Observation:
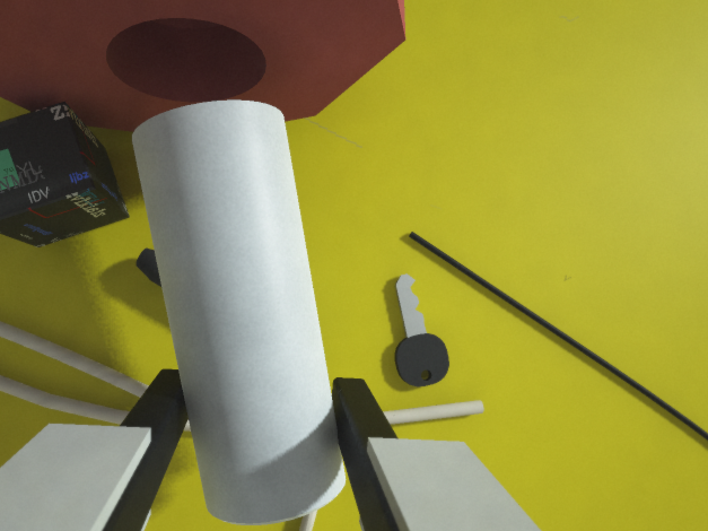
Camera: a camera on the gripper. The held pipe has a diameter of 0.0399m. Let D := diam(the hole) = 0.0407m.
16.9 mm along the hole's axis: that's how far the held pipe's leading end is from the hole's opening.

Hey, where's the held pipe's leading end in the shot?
[209, 131]

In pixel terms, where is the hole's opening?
[188, 66]

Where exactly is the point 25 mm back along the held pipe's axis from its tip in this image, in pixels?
[227, 226]

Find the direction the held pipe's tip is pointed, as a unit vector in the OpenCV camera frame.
[-0.17, -0.98, -0.10]

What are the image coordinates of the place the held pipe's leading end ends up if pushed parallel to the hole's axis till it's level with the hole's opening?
[206, 67]

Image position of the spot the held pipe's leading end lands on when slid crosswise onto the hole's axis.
[191, 131]

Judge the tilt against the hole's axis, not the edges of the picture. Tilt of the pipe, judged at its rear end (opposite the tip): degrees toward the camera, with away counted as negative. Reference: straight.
-3°

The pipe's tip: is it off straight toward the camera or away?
Toward, by 3°.

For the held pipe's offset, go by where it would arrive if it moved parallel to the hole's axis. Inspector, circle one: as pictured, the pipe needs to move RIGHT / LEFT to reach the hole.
Left

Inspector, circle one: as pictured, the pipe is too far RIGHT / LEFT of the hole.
Right

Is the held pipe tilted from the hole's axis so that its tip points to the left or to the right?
Left

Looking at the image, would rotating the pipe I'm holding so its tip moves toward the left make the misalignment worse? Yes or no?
Yes
